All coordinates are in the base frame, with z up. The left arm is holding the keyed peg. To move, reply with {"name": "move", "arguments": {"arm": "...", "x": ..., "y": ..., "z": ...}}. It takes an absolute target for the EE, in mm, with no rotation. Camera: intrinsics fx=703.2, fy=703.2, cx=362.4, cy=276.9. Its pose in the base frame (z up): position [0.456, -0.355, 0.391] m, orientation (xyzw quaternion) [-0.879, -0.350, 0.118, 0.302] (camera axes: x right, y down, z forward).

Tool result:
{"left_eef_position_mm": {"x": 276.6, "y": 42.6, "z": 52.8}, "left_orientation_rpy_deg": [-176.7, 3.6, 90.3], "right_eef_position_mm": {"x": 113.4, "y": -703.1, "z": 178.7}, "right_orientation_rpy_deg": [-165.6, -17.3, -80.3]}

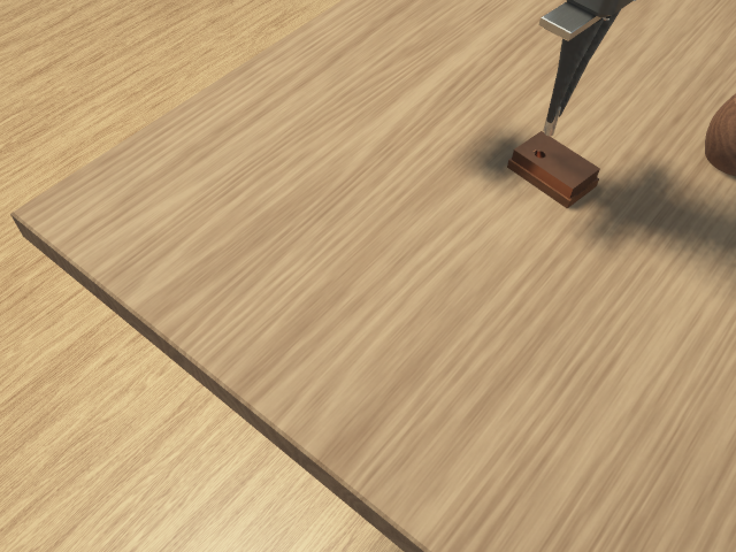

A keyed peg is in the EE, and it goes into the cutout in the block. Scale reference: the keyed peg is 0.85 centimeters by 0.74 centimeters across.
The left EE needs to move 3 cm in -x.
{"name": "move", "arguments": {"arm": "left", "x": 246.6, "y": 42.6, "z": 52.8}}
